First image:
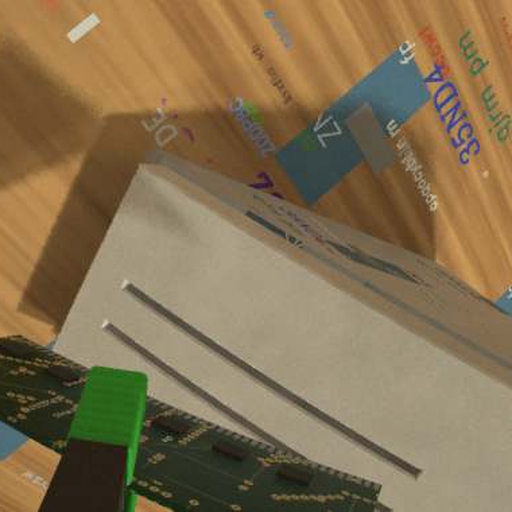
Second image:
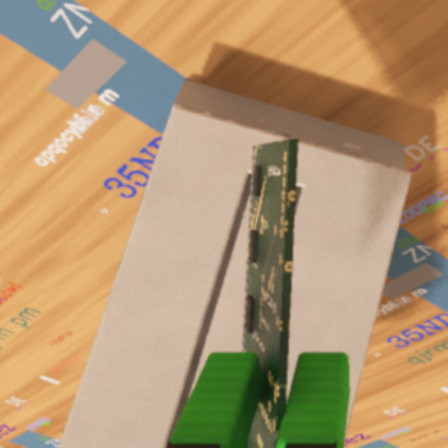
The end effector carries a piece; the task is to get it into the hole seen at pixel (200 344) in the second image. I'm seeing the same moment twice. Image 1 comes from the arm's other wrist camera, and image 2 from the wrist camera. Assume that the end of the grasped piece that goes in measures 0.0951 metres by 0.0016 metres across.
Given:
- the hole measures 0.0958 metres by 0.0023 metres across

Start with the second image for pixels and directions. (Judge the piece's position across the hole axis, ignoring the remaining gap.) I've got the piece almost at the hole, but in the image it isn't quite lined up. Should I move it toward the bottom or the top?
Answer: bottom
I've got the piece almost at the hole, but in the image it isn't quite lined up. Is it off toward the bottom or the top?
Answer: top
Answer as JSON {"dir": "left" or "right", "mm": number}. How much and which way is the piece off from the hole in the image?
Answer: {"dir": "right", "mm": 10.5}
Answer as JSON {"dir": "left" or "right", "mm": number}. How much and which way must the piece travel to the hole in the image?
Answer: {"dir": "left", "mm": 10.5}
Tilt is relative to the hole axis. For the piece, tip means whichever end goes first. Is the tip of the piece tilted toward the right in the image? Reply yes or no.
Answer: no
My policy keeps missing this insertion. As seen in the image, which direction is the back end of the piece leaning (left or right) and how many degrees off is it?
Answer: Right, 6 degrees
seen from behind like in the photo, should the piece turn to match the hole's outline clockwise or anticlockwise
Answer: clockwise
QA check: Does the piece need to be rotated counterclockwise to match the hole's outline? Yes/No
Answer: No
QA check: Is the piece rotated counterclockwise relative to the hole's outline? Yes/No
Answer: Yes
